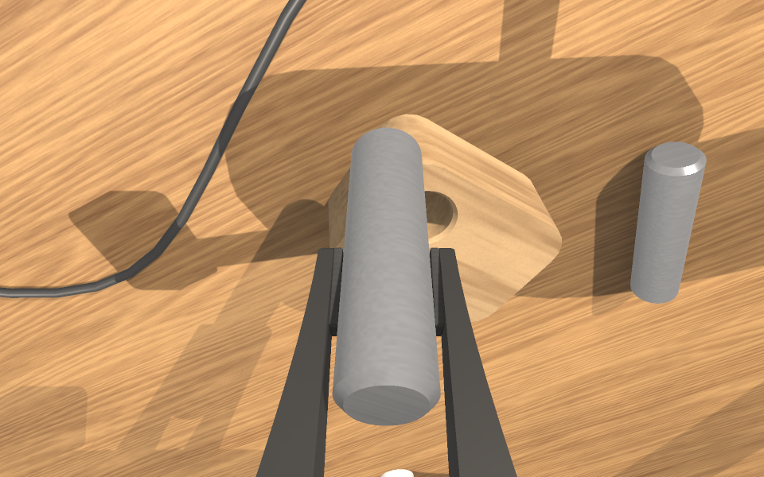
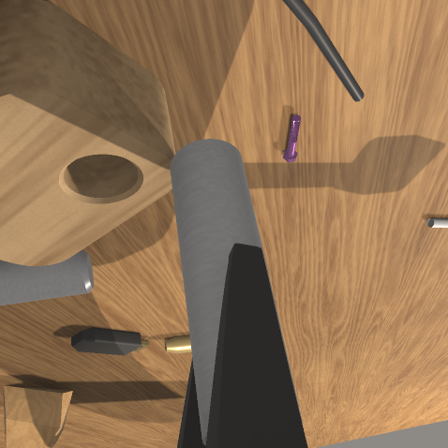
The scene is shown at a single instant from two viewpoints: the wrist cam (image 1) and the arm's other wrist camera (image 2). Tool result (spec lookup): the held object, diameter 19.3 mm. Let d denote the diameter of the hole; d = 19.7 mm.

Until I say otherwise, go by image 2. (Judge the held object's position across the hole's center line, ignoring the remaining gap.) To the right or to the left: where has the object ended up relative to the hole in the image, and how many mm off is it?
To the right, 28.0 mm

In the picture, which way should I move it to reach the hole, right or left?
left

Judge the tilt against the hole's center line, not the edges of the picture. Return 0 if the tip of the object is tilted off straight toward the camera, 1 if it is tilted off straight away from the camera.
1

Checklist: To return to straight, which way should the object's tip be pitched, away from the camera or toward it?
The tip should be pitched 7° toward the camera.

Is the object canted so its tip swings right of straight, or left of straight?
Right

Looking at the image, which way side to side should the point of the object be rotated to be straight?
Left

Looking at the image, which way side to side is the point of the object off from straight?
Right

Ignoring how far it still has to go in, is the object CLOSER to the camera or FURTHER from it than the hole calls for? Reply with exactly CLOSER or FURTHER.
CLOSER
